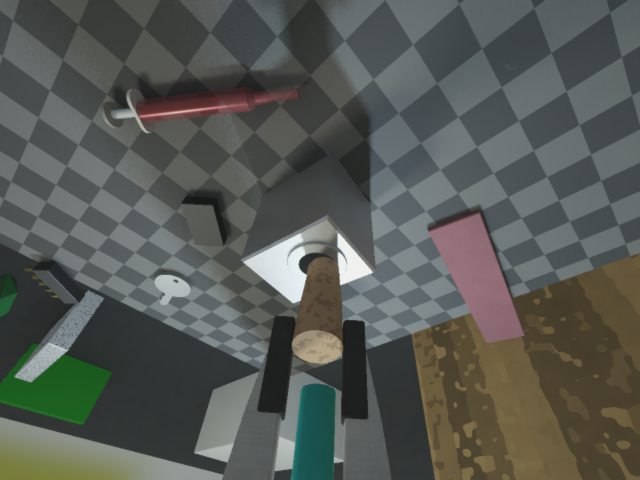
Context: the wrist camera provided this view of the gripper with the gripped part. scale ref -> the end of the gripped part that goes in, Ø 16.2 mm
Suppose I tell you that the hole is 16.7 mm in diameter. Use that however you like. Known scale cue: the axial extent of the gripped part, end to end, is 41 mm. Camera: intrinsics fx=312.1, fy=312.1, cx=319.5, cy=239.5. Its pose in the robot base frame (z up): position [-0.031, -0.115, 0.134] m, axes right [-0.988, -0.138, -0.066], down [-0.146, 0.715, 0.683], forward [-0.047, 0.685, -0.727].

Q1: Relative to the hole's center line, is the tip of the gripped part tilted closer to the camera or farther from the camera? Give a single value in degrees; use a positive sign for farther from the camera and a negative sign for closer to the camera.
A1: 9
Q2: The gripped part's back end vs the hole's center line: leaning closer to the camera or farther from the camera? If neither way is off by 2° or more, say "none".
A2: closer
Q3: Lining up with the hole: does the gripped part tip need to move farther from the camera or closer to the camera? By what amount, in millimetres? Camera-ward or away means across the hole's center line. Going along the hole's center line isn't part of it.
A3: 1 mm closer
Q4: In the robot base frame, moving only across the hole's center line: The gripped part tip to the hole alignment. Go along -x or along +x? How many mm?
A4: 3 mm +x
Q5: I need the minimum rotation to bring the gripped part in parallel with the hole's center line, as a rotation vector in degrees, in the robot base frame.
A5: [-9, -1, 0]
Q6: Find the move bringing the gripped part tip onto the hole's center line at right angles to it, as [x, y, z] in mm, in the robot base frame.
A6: [3.2, -0.4, 0.0]
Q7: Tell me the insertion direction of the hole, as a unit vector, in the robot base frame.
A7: [0.00, 0.00, -1.00]
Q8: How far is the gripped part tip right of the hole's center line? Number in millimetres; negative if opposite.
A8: 3
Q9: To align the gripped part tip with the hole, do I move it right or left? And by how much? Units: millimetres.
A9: 3 mm left
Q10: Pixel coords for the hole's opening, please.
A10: [316, 265]
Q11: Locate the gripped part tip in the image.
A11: [323, 269]
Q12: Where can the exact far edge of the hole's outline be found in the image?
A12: [316, 277]
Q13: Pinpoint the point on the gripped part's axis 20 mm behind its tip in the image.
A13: [321, 302]
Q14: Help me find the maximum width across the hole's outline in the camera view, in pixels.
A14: 38
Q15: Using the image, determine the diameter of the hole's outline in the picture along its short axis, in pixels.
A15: 25
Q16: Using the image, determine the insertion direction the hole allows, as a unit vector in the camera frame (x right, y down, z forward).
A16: [0.07, -0.68, 0.73]
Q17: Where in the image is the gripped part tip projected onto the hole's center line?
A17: [316, 267]
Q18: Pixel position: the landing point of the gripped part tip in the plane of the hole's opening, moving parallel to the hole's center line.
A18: [324, 267]
